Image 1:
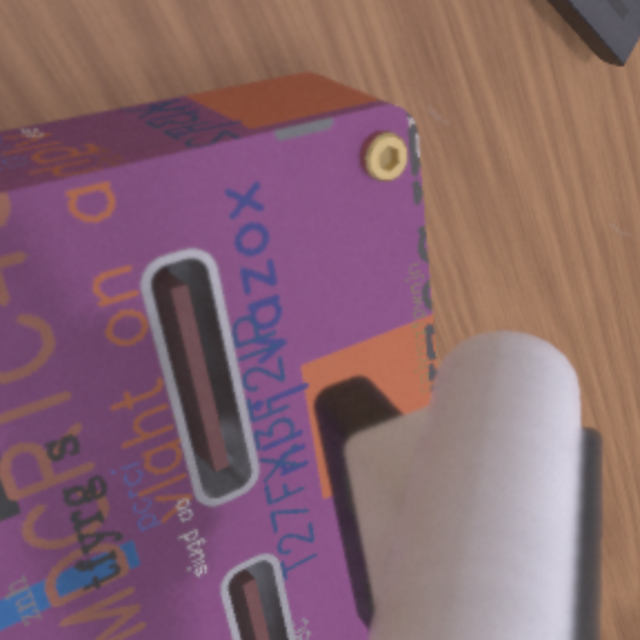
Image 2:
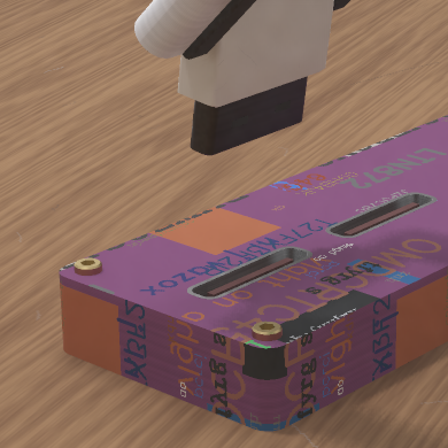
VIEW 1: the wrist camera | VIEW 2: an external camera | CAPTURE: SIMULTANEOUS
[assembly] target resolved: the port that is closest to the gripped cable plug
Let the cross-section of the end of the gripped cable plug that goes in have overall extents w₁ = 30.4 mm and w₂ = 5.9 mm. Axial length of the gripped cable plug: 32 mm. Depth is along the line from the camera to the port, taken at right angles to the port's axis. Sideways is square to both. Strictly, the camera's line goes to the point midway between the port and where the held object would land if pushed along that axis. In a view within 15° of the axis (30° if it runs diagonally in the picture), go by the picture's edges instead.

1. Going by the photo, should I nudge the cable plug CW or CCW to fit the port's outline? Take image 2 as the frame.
Nudge it 3° CW.
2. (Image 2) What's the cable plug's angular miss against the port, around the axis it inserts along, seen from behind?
3 degrees counterclockwise
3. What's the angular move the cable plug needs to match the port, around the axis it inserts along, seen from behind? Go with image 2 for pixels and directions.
3 degrees clockwise
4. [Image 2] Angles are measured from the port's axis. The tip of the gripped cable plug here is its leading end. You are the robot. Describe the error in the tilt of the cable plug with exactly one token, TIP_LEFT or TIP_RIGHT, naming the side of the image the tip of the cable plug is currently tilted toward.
TIP_LEFT
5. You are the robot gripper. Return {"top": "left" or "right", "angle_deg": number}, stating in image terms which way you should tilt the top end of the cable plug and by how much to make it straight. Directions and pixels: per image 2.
{"top": "left", "angle_deg": 7}
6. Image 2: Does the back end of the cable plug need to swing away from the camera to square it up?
Yes
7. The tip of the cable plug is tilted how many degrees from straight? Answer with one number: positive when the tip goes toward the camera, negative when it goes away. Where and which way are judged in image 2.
-4°
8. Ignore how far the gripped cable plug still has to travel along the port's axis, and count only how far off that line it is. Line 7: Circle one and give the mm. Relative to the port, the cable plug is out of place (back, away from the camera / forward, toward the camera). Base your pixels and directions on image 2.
Back, away from the camera, 2.0 mm
